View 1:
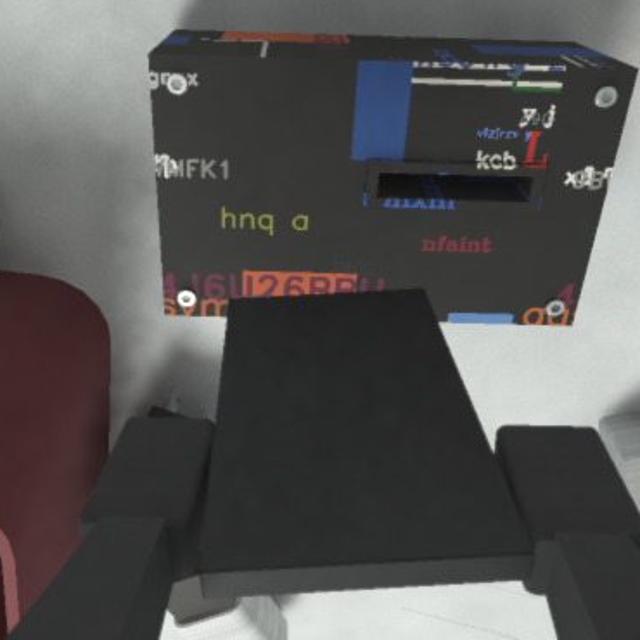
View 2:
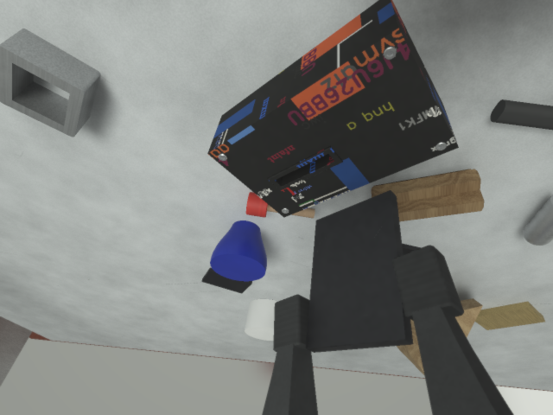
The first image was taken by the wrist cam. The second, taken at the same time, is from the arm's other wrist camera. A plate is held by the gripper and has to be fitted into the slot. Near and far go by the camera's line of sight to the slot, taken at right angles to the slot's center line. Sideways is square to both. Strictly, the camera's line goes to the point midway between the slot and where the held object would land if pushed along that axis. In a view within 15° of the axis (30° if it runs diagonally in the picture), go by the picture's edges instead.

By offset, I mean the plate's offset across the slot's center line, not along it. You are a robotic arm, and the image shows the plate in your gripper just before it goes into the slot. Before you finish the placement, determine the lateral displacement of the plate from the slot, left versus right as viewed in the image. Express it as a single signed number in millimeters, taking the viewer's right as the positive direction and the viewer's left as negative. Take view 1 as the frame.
-28.2 mm

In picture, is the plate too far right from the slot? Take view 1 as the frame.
No

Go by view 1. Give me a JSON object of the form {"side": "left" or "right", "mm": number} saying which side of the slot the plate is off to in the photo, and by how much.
{"side": "left", "mm": 28.2}

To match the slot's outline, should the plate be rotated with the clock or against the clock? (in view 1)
with

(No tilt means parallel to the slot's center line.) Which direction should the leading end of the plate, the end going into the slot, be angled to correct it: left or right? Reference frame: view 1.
right
